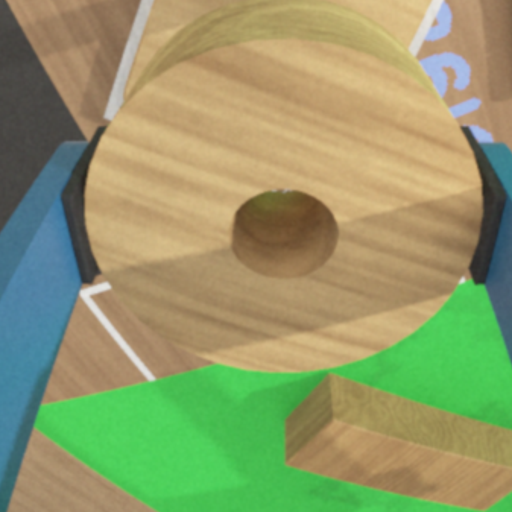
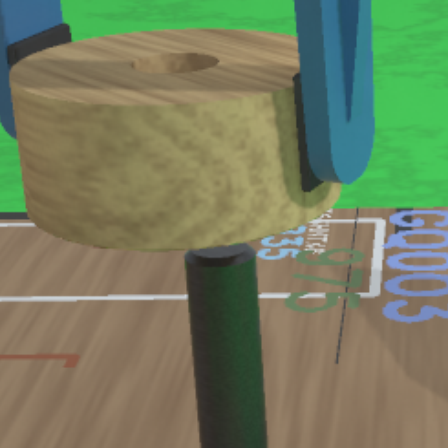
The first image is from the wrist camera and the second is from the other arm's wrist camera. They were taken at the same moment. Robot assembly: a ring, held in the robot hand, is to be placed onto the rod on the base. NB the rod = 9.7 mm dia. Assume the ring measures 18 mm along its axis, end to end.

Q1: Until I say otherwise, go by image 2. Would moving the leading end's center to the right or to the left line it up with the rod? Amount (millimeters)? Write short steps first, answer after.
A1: Leading end at (186, 196), rod at (219, 247)
Gap along the axis ≈ 9.5 mm
Pushed straight on, it lands at (191, 264)
Its miss has a component of 29.1 px to the left
Scale that way ≈ 7.53 px/mm
Offset = 29.1 / 7.53 = 3.9 mm
So: right, 3.9 mm

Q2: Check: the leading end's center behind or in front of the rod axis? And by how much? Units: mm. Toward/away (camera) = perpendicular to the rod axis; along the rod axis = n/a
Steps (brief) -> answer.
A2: Image 2: leading end at (186, 196), rod at (219, 247)
Image 1: leading end at (283, 154), rod at (283, 75)
Let g be the gap along the axis, d the offset away from image 2's camera, and s the offset to the right in image 2
s ≈ -3.9 mm
In image 2 it looks 6.9 mm out along the axis: 0.94 g + 0.35 d = 6.9
In image 1 it looks 9.8 mm out along the axis: 0.34 g - 0.78 d - 0.52 s = 9.8
Solving: g = 9.5 mm, d = -5.8 mm
So: in front, 5.8 mm
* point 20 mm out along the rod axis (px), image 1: (283, 141)
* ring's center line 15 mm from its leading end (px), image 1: (283, 221)
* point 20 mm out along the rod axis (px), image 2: (209, 104)
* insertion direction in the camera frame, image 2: [0.01, 0.92, 0.39]
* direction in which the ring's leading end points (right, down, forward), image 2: [0.01, 0.92, 0.39]
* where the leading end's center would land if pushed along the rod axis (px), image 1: (283, 122)

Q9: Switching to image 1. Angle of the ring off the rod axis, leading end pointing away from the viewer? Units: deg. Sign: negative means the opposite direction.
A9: 0
